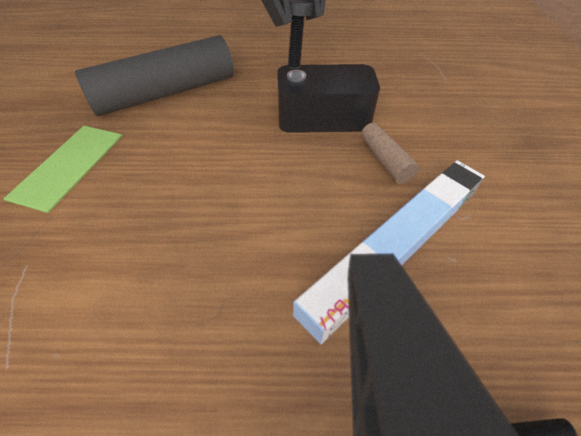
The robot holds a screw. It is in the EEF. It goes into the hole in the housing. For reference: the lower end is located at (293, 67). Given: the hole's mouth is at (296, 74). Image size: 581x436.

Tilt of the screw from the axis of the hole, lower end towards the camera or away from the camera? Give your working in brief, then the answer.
If it were straight, the screw would be seen about 62° from end-on
It's seen about 76° from end-on
Its rear end leans 76 - 62 = 14° away from the camera, so its lower end points towards the camera
=> Towards
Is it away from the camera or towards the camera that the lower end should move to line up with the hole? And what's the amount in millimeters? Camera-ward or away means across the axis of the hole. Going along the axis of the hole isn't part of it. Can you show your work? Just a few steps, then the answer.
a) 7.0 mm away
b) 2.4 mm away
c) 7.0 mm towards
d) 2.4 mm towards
Lower end at (293, 67), hole at (296, 74)
Gap along the axis ≈ 3.5 mm
Pushed straight in, it lands at (293, 72)
Its miss has a component of 2.1 px away from the camera
Scale that way ≈ 0.89 px/mm
Offset = 2.1 / 0.89 = 2.4 mm
=> d
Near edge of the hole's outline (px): (296, 78)
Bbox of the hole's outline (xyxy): [289, 70, 304, 78]
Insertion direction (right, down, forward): [-0.01, 0.62, 0.79]
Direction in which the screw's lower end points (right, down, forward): [-0.08, 0.79, 0.61]
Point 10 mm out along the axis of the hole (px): (296, 58)
